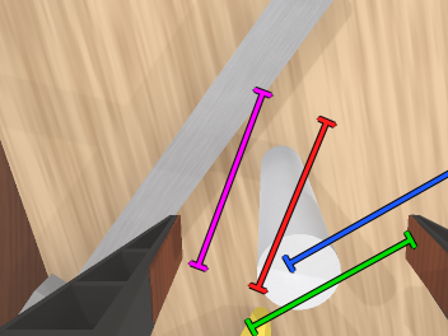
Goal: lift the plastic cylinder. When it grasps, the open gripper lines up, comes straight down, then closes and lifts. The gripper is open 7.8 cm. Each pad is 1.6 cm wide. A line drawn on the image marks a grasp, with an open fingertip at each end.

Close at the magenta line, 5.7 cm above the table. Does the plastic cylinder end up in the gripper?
No.
